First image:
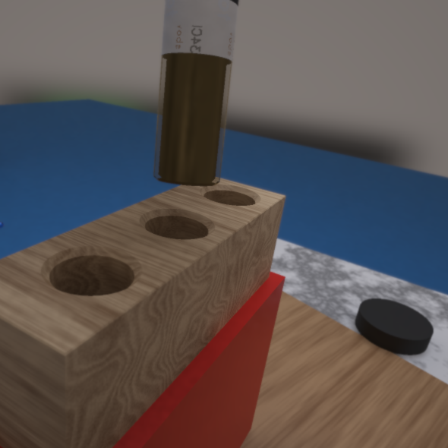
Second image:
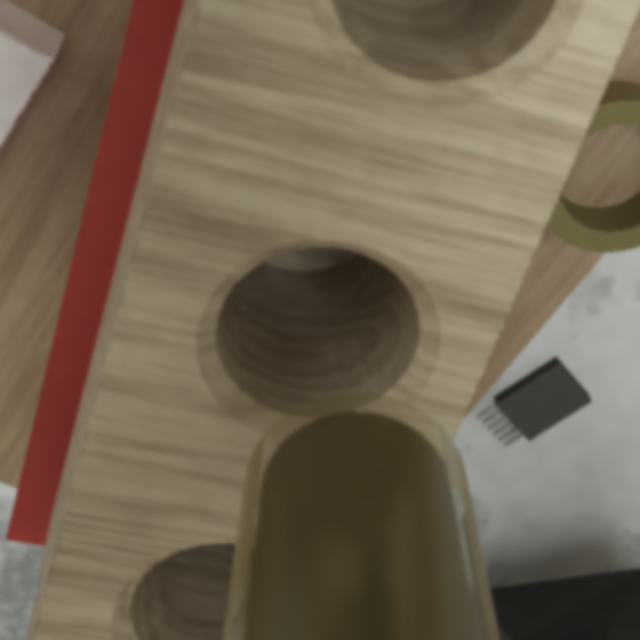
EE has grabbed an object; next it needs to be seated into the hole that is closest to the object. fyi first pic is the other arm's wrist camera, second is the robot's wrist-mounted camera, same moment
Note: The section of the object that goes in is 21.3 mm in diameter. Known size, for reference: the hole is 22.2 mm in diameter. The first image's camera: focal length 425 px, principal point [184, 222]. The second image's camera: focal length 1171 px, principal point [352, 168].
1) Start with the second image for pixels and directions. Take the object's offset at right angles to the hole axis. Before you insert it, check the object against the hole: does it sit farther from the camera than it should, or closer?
Farther
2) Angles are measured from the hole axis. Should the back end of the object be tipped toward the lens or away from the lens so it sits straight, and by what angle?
Away from the lens, 10.4°
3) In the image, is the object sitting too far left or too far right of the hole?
Right
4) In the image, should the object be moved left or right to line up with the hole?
Left
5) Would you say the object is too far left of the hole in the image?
No
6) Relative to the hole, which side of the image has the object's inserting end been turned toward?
Right
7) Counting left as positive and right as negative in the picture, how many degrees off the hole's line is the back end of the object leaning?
2.8°
